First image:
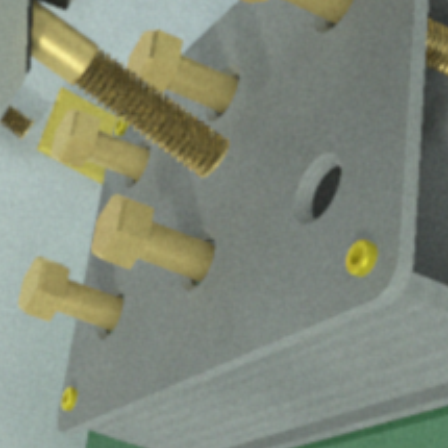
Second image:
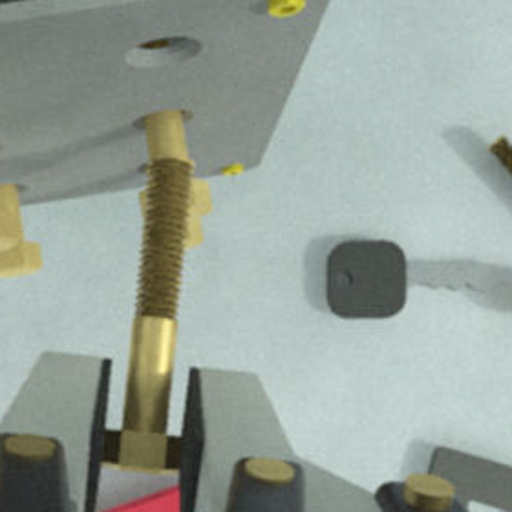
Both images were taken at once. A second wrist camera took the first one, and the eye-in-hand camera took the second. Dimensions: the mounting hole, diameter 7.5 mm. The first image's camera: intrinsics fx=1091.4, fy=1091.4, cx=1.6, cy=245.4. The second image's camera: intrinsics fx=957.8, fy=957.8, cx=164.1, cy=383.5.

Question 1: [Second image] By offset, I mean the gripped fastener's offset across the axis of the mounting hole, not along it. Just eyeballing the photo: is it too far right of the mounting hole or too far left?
It's too far left.
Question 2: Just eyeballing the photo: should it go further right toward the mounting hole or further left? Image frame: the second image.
It should go further right.
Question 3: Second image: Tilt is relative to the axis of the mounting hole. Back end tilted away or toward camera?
toward
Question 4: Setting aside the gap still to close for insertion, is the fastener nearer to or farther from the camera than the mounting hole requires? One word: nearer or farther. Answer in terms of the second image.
farther
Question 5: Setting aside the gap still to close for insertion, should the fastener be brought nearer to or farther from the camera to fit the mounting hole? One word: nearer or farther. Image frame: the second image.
nearer
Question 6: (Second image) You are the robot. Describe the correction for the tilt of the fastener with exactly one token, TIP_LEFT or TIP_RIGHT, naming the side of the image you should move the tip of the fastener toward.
TIP_LEFT
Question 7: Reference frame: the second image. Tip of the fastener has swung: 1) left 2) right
2
